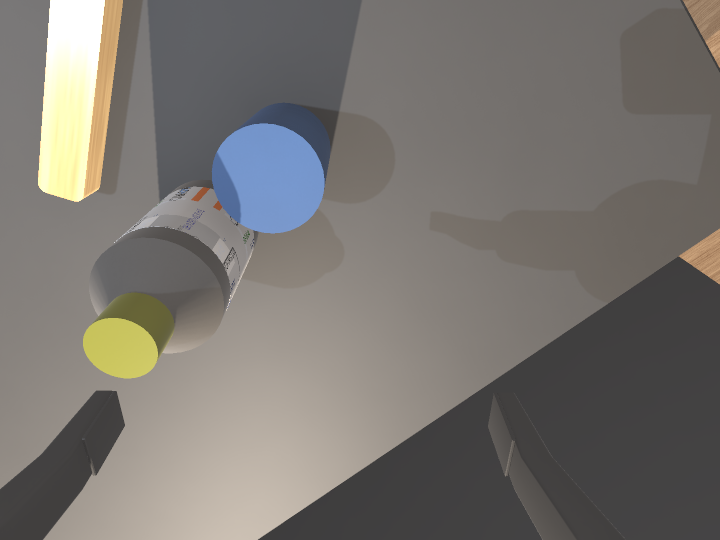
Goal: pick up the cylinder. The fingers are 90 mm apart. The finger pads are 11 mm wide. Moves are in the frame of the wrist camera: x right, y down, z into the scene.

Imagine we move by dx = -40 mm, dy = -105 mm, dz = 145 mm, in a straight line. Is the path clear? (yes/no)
yes
